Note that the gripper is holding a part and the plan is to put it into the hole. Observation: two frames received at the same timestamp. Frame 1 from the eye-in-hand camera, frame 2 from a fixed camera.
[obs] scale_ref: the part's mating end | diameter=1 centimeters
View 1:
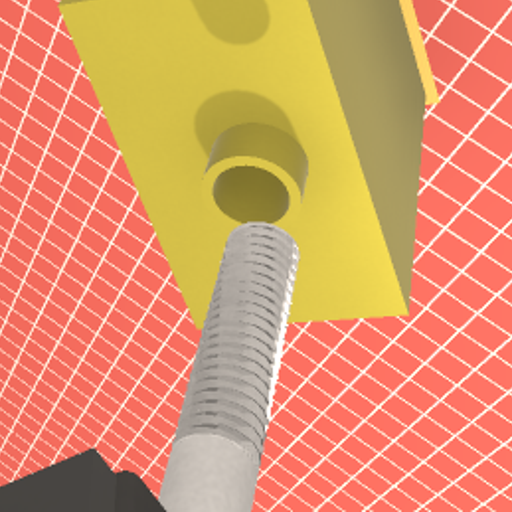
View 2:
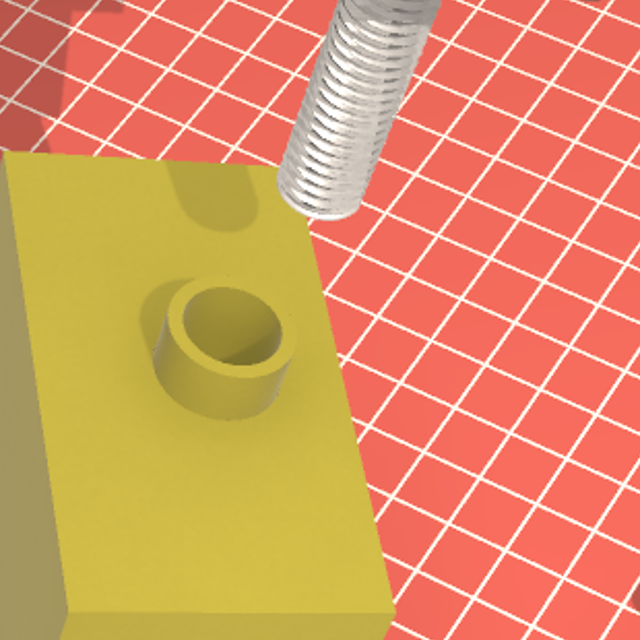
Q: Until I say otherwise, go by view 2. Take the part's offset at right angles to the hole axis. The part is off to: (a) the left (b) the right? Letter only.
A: b
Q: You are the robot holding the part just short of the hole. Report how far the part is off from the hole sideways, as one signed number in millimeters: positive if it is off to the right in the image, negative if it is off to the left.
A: +3.6 mm
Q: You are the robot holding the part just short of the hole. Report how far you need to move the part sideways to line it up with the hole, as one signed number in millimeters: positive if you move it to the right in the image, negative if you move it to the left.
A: -3.6 mm
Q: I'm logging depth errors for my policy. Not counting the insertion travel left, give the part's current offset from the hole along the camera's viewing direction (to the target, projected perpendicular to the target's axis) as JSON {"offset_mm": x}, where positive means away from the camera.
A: {"offset_mm": 7.5}
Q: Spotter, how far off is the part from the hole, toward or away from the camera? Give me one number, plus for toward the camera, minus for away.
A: -7.5 mm
